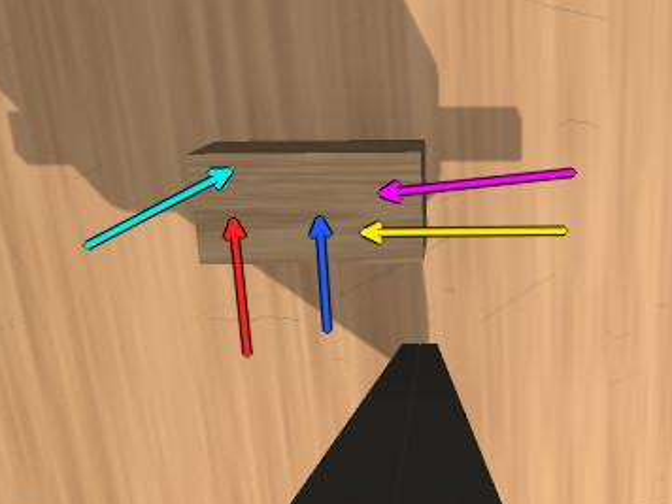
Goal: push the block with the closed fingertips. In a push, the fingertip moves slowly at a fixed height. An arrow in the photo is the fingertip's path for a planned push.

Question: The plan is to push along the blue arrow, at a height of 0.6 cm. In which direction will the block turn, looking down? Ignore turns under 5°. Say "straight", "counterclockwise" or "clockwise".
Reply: straight

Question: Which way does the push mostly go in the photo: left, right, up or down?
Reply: up

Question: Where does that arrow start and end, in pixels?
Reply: From [327, 329] to [319, 219]
